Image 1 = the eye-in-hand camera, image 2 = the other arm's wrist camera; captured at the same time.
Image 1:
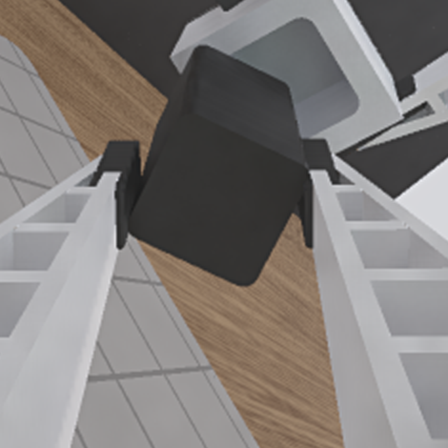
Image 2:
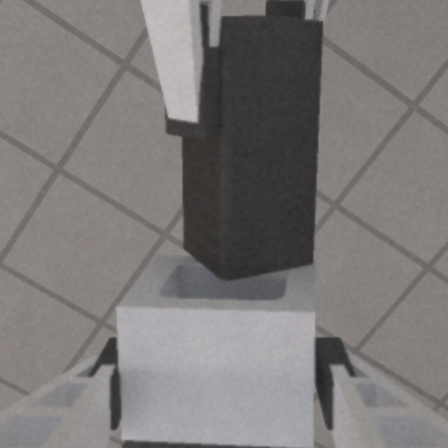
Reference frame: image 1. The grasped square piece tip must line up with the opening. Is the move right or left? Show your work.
Leading end at x=222, y=109, opening at x=286, y=87
Gap along the axis ≈ 1.6 mm
Pushed straight in, it lands at x=223, y=106
Its miss has a component of 58.2 px left
Scale that way ≈ 5.12 px/mm
Offset = 58.2 / 5.12 = 11.4 mm
Final answer: right
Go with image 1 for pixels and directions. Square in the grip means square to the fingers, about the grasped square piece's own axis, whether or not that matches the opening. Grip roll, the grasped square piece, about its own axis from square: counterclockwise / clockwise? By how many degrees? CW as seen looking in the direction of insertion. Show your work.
Across its leading end, its midline runs from x=174, y=87 to x=270, y=132
Square in the fingers, that would run from x=169, y=110 to x=275, y=109
So it's rolled about 27° clockwise
Final answer: clockwise, 27 deg
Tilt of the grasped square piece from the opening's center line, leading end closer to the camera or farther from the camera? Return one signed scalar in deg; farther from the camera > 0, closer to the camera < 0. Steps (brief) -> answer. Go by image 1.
Leading end at x=222, y=109
30 mm back along its center line: x=219, y=162
If it were straight, that would be at x=204, y=176
The difference has a component of 15.9 px closer to the camera
At about 5.67 px/mm, that's 15.9 / 5.67 = 2.8 mm
Its tail end leans asin(2.8 / 30) = 5° that way, so its leading end points farther from the camera
Final answer: 5
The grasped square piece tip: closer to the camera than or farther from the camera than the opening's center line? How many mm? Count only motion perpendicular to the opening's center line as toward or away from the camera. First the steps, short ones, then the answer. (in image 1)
Image 1: leading end at x=222, y=109, opening at x=286, y=87
Image 2: leading end at x=247, y=254, opening at x=226, y=280
Let g be the gap along the axis, d the offset away from image 1's camera, and s the offset to the right in image 1
s ≈ -11.4 mm
In image 1 it looks 5.4 mm out along the axis: 0.34 g + 0.94 d + 0.09 s = 5.4
In image 2 it looks 5.1 mm out along the axis: 0.96 g + 0.21 d - 0.19 s = 5.1
Solving: g = 1.7 mm, d = 6.2 mm
Final answer: farther, 6.2 mm
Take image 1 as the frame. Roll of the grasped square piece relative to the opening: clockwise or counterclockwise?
counterclockwise
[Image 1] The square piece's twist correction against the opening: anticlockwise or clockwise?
The twist correction is clockwise.
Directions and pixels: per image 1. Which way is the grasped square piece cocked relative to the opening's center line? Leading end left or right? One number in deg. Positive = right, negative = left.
-4
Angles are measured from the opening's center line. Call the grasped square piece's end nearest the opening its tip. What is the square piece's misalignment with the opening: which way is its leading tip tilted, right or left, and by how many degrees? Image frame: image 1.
Left, 4 degrees
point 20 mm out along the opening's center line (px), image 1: x=282, y=126
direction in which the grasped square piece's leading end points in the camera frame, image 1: [0.02, -0.17, 0.99]
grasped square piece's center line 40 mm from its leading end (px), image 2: x=249, y=53
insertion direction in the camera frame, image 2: [0.01, 0.98, 0.19]
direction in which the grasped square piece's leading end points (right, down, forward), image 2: [-0.01, 0.95, 0.31]
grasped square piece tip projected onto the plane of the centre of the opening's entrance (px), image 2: x=247, y=262
